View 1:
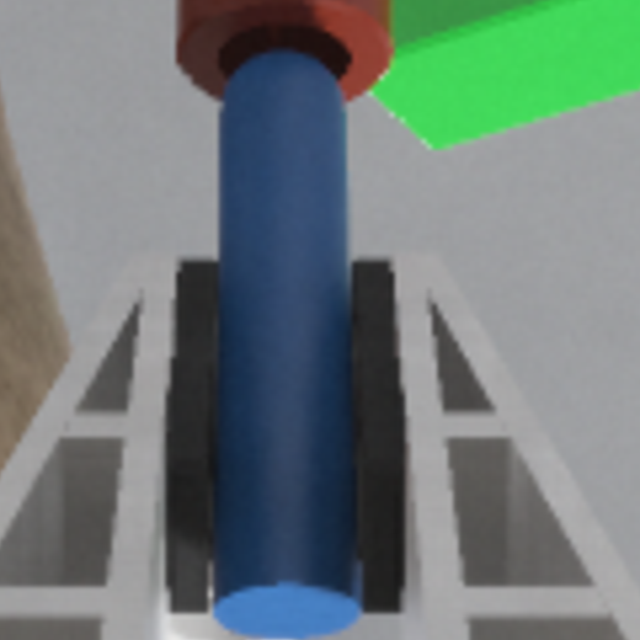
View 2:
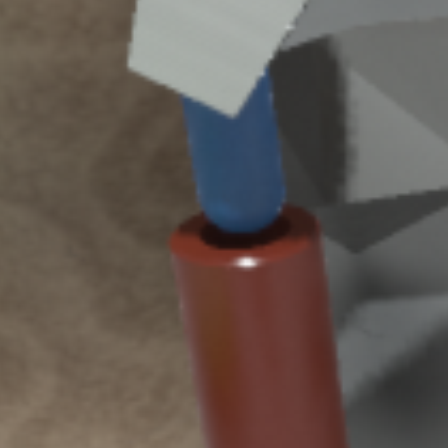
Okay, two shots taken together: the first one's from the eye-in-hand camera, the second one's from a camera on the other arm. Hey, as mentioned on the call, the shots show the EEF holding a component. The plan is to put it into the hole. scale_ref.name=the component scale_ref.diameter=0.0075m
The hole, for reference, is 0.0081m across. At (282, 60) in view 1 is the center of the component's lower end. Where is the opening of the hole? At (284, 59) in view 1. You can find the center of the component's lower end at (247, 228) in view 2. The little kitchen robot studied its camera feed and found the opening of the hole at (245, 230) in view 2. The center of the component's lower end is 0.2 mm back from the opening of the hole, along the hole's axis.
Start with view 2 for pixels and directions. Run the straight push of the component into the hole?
Yes. It's lined up and straight, so push it straight in.
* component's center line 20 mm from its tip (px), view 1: (284, 383)
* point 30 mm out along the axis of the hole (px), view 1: (284, 570)
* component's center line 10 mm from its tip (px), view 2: (231, 123)
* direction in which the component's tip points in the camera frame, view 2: [0.02, 0.86, 0.51]
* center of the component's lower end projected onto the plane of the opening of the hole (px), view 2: (247, 229)
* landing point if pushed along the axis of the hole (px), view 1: (282, 58)
